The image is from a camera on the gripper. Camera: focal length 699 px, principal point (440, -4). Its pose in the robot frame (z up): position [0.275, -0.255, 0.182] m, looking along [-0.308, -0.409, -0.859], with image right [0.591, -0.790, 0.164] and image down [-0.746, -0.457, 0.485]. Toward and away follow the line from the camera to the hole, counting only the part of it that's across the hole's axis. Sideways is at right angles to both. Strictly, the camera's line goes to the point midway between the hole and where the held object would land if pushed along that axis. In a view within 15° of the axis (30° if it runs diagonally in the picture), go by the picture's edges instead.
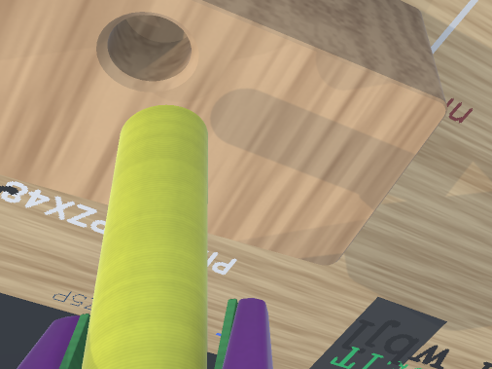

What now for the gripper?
Swing the gripped round peg's back end 6.2 degrees left, pivoting on its tip. Move the gripped round peg 7 mm left and 6 mm to the near side. Then push it straight in.
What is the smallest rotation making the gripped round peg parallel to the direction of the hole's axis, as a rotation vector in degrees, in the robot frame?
[-6, -3, 0]
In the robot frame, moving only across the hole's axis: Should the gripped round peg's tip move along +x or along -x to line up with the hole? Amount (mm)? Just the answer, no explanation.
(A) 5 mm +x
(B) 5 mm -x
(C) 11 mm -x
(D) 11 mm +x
A
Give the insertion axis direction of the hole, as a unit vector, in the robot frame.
[0.00, 0.00, -1.00]
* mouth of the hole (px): (148, 53)
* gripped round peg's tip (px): (164, 138)
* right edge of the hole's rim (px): (189, 63)
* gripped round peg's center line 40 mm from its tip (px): (148, 336)
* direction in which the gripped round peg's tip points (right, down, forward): [-0.27, -0.48, 0.83]
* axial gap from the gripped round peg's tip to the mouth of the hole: 15 mm
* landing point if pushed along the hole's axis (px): (177, 88)
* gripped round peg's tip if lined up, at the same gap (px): (131, 101)
